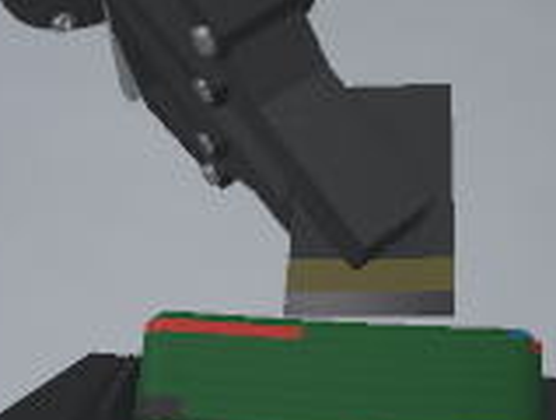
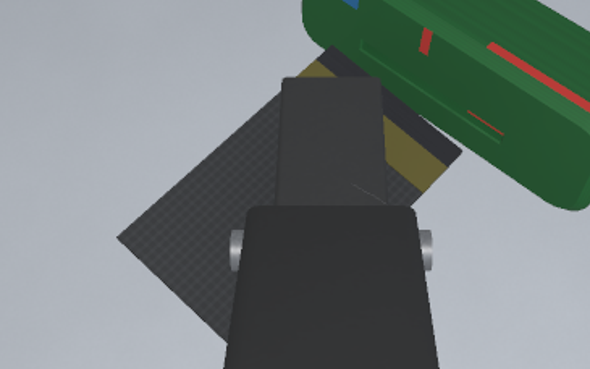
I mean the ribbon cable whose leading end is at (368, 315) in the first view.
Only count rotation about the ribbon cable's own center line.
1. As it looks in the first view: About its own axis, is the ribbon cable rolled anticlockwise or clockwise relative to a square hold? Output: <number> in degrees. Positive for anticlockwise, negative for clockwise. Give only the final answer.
14

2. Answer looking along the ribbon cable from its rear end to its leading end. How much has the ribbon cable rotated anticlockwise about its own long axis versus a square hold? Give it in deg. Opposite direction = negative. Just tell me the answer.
-14

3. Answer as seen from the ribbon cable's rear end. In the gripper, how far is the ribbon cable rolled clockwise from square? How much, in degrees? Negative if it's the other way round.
14

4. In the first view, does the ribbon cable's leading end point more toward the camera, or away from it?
toward

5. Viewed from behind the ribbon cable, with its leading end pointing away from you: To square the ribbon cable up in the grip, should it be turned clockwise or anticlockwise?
anticlockwise
